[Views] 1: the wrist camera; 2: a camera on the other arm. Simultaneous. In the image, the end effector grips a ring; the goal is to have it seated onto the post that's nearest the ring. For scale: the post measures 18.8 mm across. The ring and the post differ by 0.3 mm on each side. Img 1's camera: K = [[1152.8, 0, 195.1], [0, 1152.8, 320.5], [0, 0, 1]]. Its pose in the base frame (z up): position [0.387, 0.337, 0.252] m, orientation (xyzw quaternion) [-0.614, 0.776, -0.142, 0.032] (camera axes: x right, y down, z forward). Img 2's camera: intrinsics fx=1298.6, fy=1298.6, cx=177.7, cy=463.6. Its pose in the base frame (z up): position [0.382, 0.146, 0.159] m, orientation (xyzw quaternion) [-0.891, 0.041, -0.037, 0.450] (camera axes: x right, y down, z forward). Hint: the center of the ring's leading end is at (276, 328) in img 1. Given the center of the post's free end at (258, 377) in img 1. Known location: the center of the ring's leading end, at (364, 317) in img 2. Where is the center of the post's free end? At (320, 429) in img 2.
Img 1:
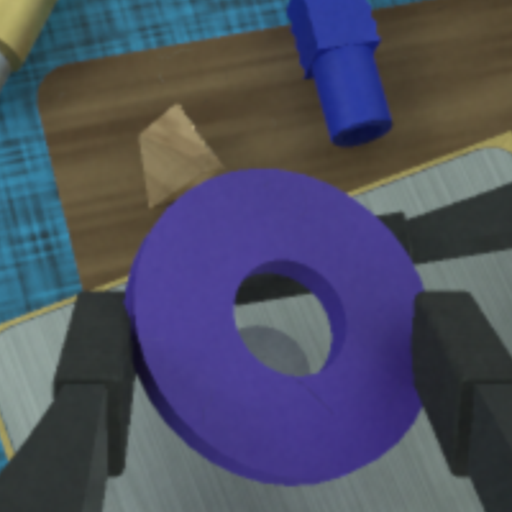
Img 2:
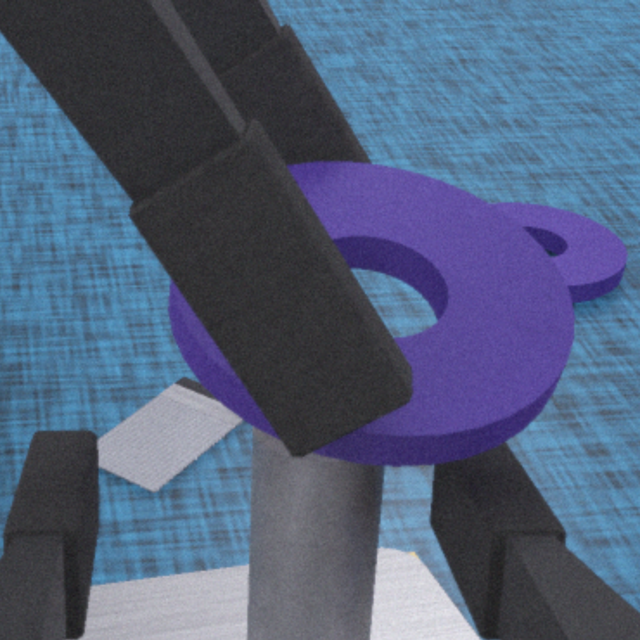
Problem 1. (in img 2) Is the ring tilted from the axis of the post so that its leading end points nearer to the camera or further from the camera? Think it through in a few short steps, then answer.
If it were straight, the ring would be seen about 68° from end-on
It's seen about 49° from end-on
Its rear end leans 68 - 49 = 19° nearer to the camera, so its leading end points further from the camera
Answer: further

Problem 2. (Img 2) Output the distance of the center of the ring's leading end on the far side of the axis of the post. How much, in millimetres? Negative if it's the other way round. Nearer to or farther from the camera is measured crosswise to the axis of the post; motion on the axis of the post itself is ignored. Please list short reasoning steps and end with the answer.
Leading end at (364, 317), post at (320, 429)
Gap along the axis ≈ 17.9 mm
Pushed straight on, it lands at (355, 439)
Its miss has a component of 7.1 px nearer to the camera
Scale that way ≈ 3.31 px/mm
Offset = 7.1 / 3.31 = 2.1 mm
Answer: -2.1

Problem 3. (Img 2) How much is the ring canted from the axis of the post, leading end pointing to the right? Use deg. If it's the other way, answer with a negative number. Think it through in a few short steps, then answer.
Leading end at (364, 317)
10 mm back along its center line: (379, 259)
If it were straight, that would be at (369, 244)
The difference has a component of 10.5 px to the right
At about 7.99 px/mm, that's 10.5 / 7.99 = 1.3 mm
Its rear end leans asin(1.3 / 10) = 7° that way, so its leading end points to the left
Answer: -7

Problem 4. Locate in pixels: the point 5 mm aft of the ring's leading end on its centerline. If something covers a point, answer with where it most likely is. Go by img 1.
(289, 318)

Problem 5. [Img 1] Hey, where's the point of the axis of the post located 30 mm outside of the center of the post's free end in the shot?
(268, 344)

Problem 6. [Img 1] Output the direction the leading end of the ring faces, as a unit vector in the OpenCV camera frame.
[-0.33, 0.33, 0.88]

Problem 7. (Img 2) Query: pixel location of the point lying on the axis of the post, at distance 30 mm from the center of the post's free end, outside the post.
(331, 222)

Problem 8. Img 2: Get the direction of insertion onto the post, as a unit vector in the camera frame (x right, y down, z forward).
[0.00, 0.88, 0.48]

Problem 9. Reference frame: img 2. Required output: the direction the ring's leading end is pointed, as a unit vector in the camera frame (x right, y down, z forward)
[-0.08, 0.65, 0.76]

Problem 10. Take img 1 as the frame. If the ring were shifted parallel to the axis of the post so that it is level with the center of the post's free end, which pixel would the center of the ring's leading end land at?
(269, 349)

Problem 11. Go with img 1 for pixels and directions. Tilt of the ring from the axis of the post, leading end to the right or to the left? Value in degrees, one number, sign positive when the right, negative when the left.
-19

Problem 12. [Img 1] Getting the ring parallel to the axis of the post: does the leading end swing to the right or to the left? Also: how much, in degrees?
19 degrees right
